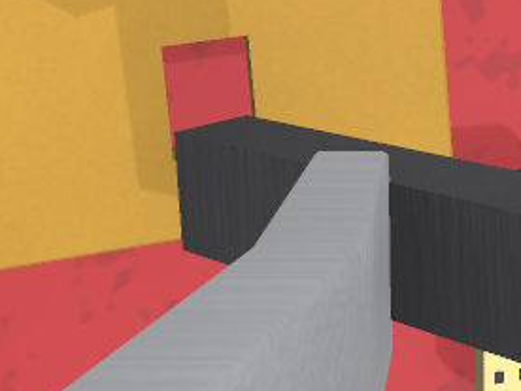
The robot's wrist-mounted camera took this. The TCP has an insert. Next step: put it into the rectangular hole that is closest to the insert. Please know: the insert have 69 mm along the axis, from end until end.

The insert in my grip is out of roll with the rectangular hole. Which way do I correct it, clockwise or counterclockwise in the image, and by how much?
Counterclockwise, by 3°.

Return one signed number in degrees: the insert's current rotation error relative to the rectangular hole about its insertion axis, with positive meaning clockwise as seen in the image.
3

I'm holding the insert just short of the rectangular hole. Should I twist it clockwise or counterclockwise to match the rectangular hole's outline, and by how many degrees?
Counterclockwise, 3 degrees.

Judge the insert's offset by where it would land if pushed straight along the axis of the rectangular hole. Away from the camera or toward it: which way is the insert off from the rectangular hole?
away

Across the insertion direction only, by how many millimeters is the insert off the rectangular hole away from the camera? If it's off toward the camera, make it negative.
+8.4 mm

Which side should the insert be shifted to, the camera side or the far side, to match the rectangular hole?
The camera side, 8.4 mm.

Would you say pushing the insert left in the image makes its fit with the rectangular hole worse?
Yes

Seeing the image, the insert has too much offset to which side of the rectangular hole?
The left

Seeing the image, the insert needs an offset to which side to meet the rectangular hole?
The right

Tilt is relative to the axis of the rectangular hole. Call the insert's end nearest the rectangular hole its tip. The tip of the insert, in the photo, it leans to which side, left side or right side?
left
